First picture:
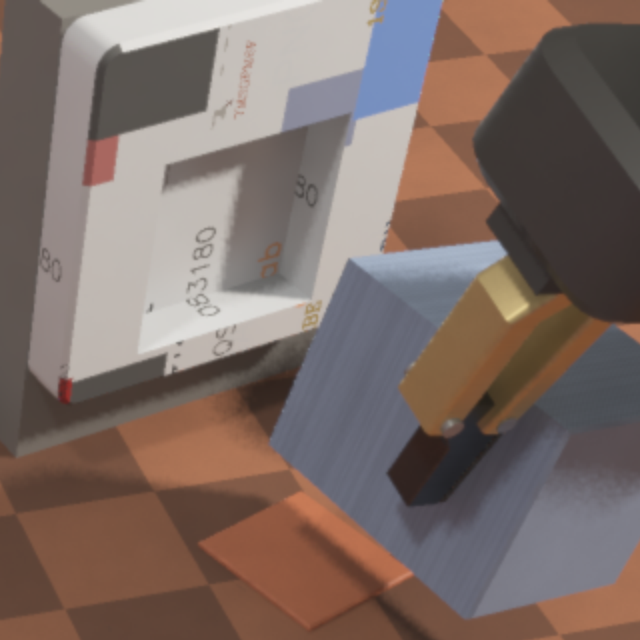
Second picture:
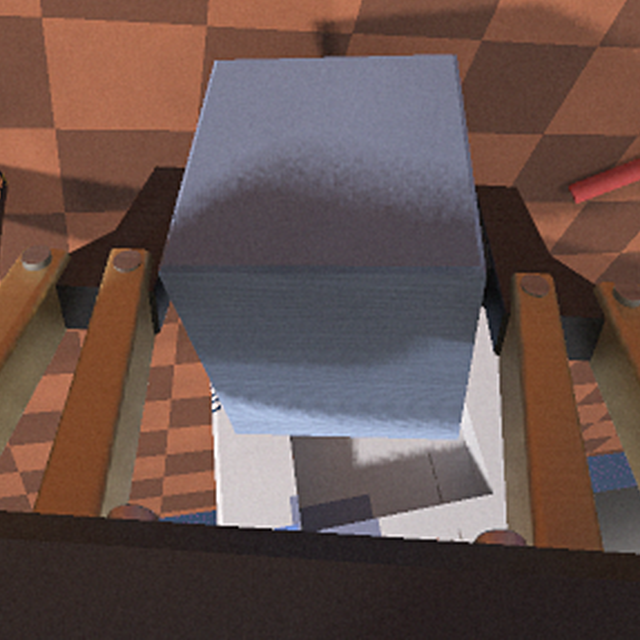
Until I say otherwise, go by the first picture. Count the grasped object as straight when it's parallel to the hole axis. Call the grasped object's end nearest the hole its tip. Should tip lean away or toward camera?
away

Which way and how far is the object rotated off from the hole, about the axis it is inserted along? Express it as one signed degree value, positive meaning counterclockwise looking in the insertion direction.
-13.0°

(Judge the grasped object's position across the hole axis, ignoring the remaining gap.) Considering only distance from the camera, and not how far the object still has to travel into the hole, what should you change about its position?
Move it closer to the camera

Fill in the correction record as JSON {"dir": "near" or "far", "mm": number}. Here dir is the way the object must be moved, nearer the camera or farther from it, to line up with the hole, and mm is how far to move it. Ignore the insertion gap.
{"dir": "near", "mm": 9.4}
